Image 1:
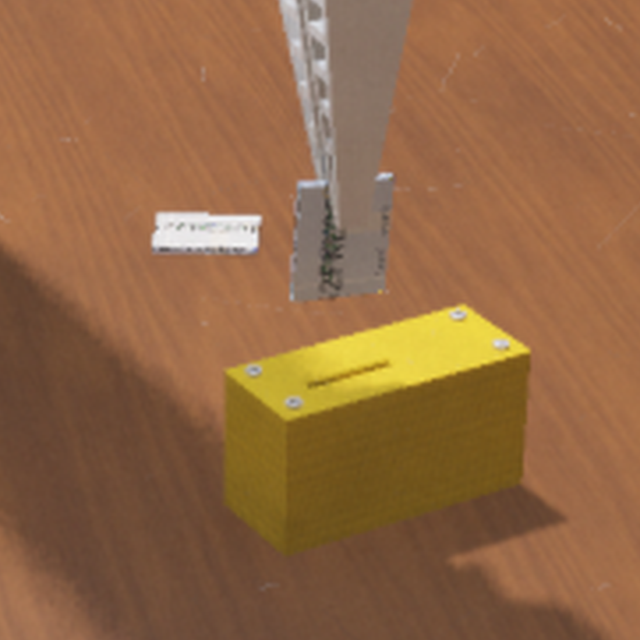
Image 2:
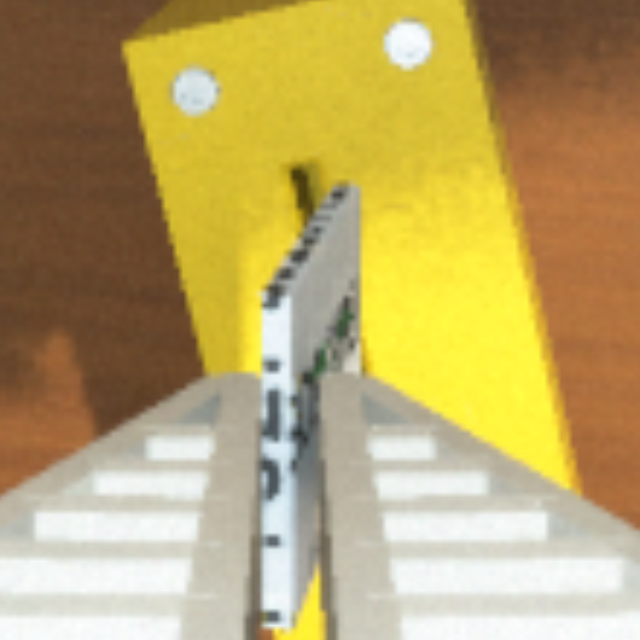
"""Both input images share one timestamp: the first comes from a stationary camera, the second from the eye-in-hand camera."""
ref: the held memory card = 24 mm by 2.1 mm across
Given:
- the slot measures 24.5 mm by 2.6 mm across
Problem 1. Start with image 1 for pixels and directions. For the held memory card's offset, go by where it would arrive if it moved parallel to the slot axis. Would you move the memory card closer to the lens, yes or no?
Yes
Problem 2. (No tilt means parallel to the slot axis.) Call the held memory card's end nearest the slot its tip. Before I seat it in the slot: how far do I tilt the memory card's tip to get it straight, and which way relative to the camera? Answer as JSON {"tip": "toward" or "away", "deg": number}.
{"tip": "toward", "deg": 5}
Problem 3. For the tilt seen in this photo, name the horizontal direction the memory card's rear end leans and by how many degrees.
Right, 3°
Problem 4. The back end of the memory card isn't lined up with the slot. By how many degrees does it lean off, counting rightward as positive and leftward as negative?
+3°
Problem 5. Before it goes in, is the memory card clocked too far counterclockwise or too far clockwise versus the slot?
clockwise
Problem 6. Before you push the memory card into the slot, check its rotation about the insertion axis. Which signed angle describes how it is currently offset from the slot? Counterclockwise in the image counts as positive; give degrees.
-13°
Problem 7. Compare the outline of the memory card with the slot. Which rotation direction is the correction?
Counterclockwise
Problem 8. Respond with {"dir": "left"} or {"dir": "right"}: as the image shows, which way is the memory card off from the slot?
{"dir": "left"}
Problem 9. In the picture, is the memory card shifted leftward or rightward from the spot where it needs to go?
It's shifted leftward.
